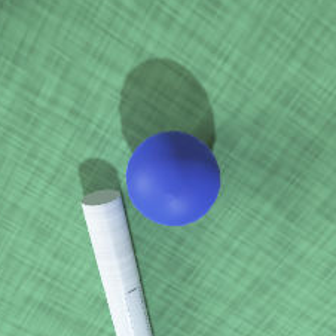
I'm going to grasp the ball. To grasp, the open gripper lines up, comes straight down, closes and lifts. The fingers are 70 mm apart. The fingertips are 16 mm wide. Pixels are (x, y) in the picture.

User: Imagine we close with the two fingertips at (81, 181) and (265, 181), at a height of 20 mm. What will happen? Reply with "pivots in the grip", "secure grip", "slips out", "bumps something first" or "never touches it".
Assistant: secure grip
